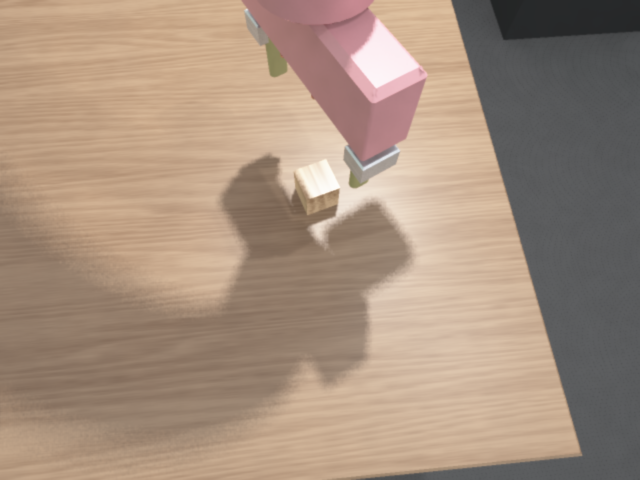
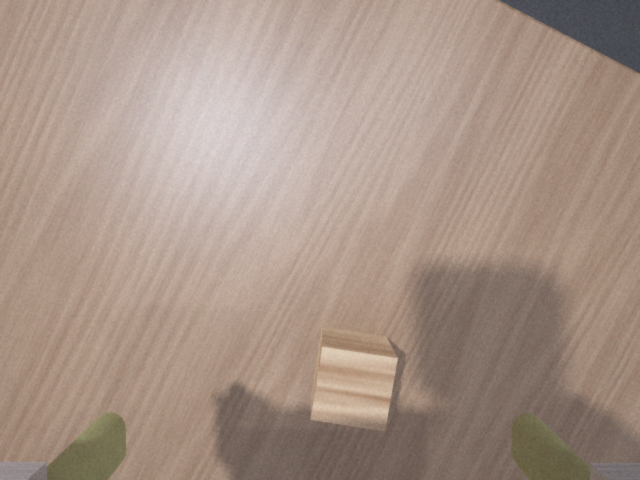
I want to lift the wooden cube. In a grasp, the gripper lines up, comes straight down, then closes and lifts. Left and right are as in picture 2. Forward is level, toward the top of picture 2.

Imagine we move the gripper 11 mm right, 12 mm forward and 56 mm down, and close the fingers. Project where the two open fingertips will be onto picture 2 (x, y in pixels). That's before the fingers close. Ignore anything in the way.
(221, 328) and (476, 329)

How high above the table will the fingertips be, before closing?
18 mm

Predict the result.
It slips out as the fingers close.

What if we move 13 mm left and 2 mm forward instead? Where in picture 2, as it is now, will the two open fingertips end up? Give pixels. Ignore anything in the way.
(76, 429) and (456, 430)

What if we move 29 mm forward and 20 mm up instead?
(83, 348) and (553, 349)

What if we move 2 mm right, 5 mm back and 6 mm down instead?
(148, 441) and (506, 442)

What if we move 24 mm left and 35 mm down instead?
(101, 381) and (391, 381)

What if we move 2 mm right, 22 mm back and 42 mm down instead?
(188, 434) and (462, 434)

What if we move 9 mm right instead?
(164, 435) and (543, 436)
